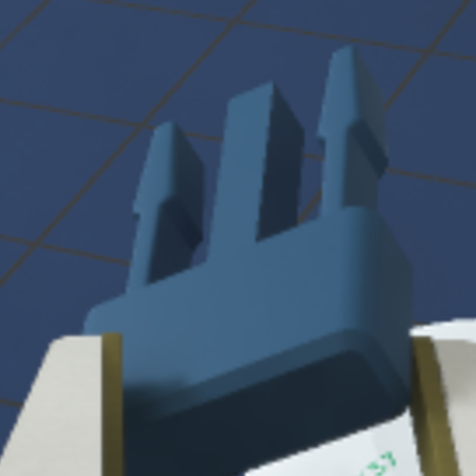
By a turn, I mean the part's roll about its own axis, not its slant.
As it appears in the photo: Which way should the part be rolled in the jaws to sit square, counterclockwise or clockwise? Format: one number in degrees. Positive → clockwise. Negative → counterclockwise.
31
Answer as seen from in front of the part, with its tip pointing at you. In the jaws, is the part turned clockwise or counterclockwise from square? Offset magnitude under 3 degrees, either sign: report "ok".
Clockwise
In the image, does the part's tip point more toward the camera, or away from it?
Away
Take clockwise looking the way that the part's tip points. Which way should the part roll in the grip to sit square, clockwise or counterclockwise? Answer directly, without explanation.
Clockwise
